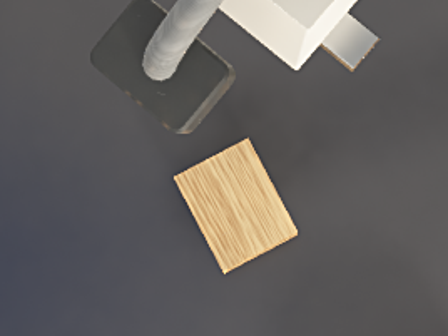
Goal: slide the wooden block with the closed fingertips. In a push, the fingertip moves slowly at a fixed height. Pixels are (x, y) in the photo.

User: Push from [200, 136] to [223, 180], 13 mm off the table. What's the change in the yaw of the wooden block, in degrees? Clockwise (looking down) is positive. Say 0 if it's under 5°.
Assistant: 0
